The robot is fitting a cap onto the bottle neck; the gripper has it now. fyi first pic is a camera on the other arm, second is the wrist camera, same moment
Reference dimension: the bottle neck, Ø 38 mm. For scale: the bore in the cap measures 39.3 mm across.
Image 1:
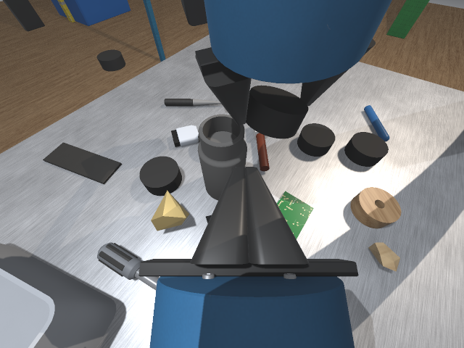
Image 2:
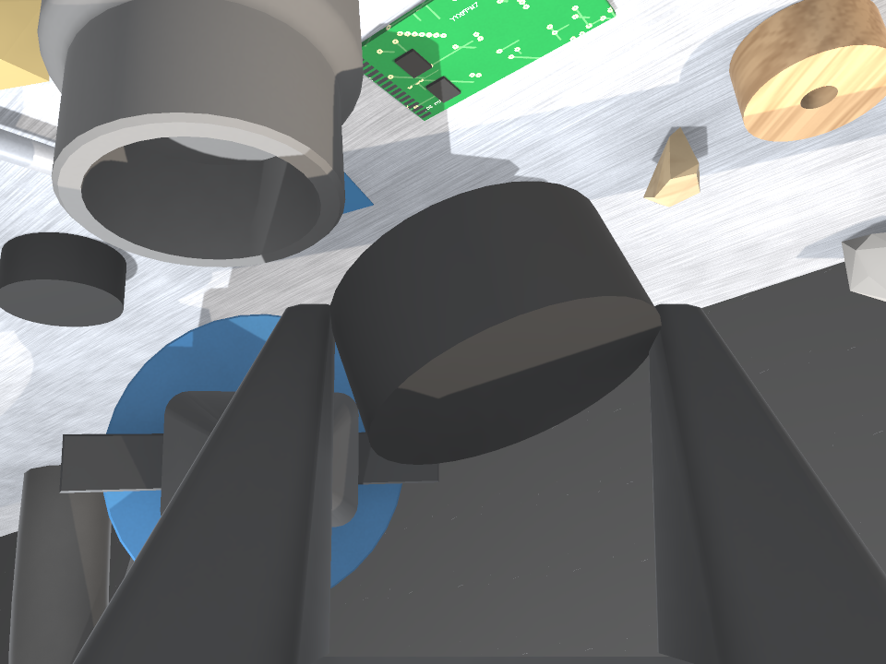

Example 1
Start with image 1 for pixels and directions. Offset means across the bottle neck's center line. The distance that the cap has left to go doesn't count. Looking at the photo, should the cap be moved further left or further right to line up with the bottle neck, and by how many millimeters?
Further left, 37.8 mm
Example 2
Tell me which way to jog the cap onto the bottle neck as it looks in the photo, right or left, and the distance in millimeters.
Left, 37.8 millimeters
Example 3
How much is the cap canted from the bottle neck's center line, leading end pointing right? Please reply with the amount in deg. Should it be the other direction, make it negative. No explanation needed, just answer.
-11
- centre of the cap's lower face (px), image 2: (467, 283)
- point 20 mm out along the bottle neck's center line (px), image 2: (202, 341)
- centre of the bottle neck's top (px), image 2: (206, 206)
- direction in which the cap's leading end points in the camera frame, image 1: [-0.22, 0.70, 0.68]
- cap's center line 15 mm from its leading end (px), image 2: (506, 366)
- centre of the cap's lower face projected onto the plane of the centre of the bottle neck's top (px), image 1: (268, 130)
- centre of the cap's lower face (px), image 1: (269, 122)
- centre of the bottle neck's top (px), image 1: (221, 128)
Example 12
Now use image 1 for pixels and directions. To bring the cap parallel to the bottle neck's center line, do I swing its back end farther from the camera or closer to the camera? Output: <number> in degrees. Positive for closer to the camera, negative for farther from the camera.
13
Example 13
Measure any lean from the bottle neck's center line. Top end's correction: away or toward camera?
toward
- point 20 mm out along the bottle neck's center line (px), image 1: (220, 108)
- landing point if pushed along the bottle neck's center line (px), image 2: (461, 231)
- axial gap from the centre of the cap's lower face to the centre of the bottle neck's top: 8.8 mm
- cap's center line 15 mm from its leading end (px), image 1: (277, 104)
